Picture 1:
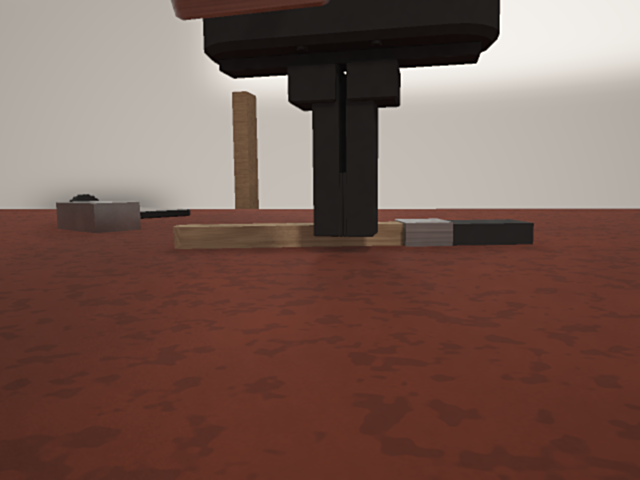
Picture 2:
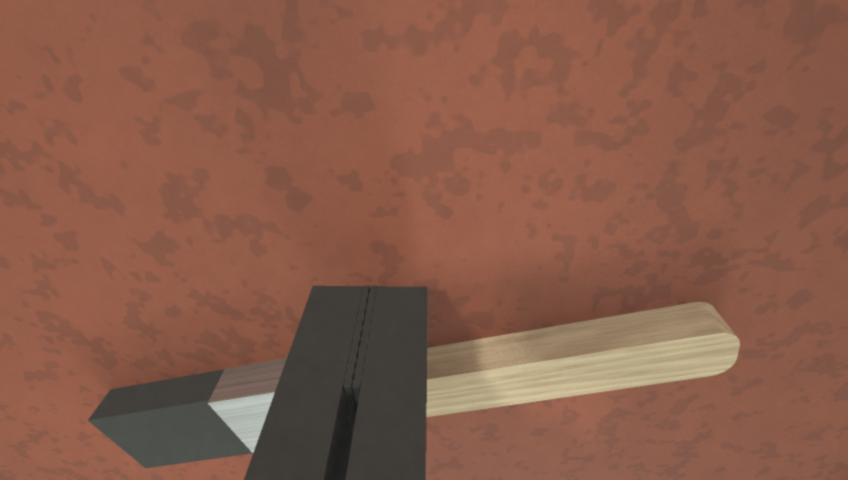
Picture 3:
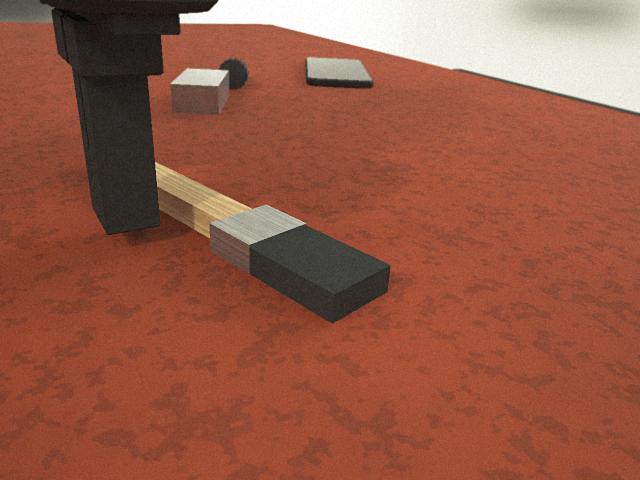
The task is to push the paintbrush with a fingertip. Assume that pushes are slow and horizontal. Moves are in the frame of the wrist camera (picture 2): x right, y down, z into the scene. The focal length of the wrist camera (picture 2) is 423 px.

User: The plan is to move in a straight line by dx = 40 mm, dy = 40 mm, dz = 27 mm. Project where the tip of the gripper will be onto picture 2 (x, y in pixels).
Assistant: (503, 422)

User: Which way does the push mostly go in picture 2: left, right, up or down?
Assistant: right

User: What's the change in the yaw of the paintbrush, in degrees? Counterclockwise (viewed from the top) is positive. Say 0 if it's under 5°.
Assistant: -23

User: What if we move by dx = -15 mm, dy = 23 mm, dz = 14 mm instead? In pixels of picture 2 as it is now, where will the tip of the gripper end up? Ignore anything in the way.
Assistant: (329, 383)

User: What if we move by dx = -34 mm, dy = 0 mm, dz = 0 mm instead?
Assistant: (246, 315)

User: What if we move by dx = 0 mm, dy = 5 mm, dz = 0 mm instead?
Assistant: (373, 334)

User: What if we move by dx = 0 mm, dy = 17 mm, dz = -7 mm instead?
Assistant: (370, 387)
